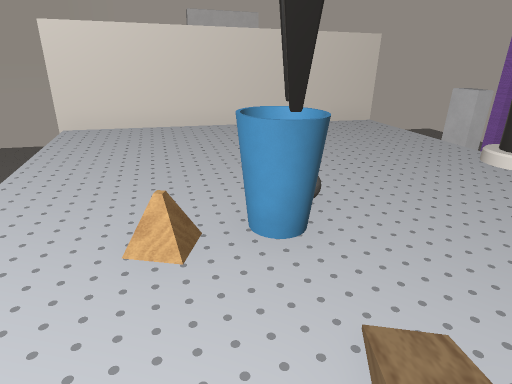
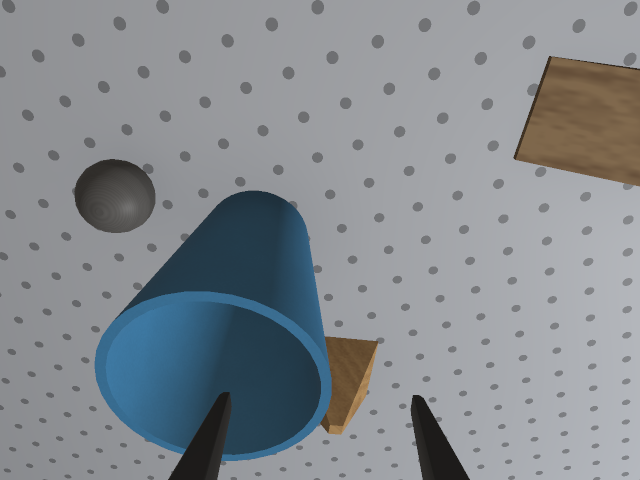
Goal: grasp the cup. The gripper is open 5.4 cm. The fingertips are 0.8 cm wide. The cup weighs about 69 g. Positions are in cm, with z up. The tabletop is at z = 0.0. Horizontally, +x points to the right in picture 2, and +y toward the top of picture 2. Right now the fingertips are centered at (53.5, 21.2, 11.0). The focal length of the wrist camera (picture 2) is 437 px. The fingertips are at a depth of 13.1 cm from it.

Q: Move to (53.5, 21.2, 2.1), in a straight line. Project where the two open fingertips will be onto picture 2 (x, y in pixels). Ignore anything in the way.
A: (266, 249) and (379, 251)

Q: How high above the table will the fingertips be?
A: 2.1 cm

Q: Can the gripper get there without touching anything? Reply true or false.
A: true

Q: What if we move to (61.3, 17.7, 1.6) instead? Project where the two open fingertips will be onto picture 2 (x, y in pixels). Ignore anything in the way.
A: (419, 303) and (523, 305)

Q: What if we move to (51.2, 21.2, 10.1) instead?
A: (162, 375) and (332, 377)

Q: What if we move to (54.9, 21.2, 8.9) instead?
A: (282, 348) and (440, 351)

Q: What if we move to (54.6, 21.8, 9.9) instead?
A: (268, 356) and (439, 359)
